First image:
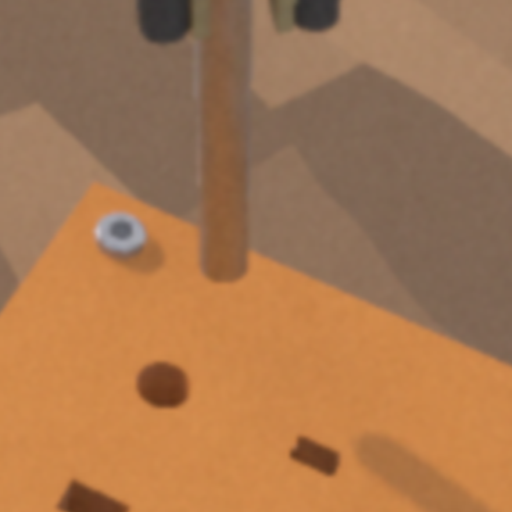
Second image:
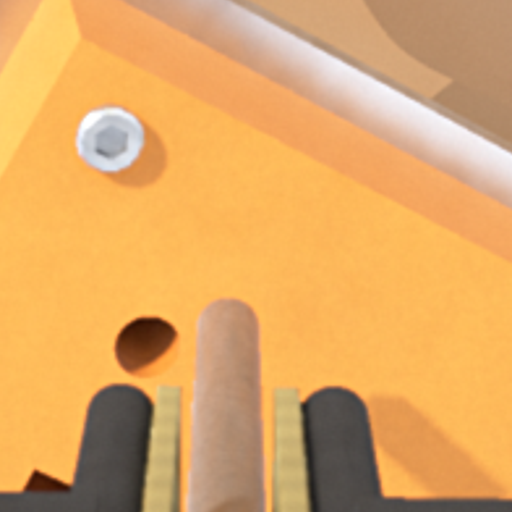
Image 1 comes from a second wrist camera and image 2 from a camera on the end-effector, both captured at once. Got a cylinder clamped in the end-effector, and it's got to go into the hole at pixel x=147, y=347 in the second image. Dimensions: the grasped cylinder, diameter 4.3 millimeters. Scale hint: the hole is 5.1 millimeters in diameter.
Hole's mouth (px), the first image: (163, 385)
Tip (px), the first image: (224, 267)
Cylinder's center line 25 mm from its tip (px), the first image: (223, 50)
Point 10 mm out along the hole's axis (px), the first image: (180, 317)
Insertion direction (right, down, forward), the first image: [-0.16, 0.68, 0.72]
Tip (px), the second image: (228, 325)
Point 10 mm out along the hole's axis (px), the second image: (164, 411)
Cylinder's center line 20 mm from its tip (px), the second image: (227, 459)
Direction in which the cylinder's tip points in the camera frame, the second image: [0.01, -0.17, 0.98]
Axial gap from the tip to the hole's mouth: 10 mm
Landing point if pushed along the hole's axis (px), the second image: (207, 270)
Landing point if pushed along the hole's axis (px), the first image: (206, 331)

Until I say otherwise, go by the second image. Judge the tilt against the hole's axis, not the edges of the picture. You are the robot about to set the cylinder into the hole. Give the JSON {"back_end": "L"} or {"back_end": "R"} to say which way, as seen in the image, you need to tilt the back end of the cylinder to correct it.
{"back_end": "R"}

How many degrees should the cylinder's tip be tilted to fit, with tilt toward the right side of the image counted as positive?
-8°

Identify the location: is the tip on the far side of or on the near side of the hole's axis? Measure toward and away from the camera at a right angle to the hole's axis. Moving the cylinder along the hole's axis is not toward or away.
Near side

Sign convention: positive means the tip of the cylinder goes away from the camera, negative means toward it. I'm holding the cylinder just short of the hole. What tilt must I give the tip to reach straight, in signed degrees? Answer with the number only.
-6

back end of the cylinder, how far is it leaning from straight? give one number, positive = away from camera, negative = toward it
-6°

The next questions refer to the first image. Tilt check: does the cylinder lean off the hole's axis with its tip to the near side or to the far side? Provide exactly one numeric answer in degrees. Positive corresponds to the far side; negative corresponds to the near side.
0
